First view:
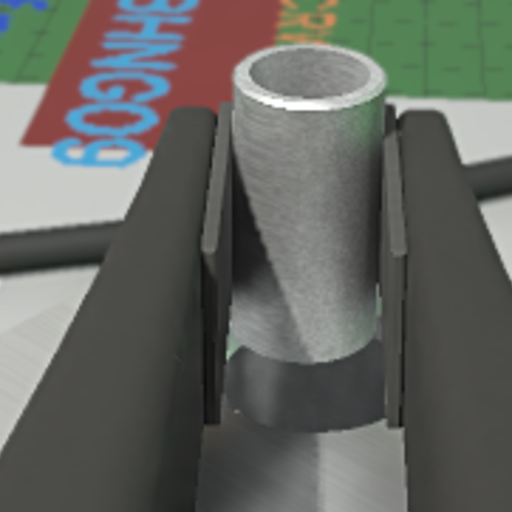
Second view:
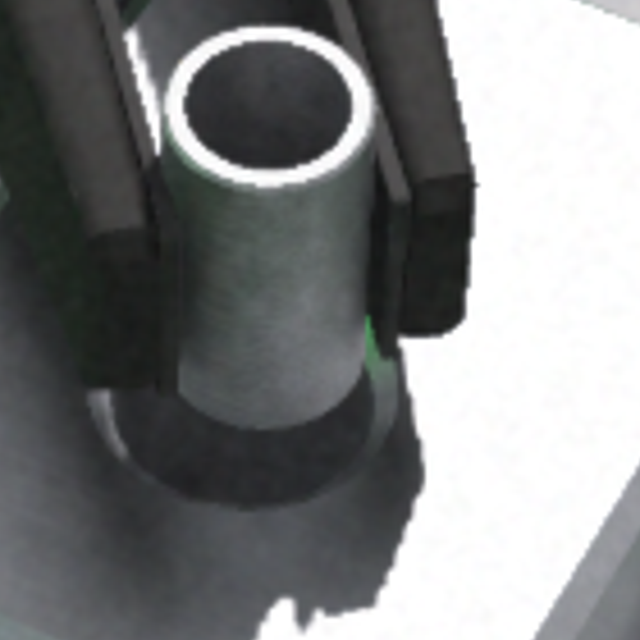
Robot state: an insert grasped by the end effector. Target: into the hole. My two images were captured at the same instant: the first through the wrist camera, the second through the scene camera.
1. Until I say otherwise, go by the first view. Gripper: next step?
It's lined up and straight, so guide it straight in.
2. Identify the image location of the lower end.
[303, 321]
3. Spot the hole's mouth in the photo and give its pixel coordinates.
[315, 364]
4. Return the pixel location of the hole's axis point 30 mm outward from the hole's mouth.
[317, 32]
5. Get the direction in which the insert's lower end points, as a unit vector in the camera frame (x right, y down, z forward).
[-0.02, 0.94, 0.33]
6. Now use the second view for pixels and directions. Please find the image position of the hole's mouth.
[243, 385]
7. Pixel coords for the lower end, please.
[262, 346]
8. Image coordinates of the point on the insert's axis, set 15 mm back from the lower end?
[266, 187]
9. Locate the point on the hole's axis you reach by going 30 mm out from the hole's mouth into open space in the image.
[257, 56]
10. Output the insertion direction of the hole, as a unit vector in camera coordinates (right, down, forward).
[-0.02, 0.62, 0.79]
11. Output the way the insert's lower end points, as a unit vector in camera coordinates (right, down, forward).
[-0.01, 0.60, 0.80]
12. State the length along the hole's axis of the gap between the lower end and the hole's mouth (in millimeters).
4
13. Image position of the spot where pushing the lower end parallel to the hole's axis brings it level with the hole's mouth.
[260, 386]
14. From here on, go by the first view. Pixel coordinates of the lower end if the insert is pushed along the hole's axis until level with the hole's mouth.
[303, 361]
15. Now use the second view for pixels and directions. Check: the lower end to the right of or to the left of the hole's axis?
right
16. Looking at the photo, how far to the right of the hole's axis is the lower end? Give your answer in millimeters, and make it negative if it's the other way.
+1
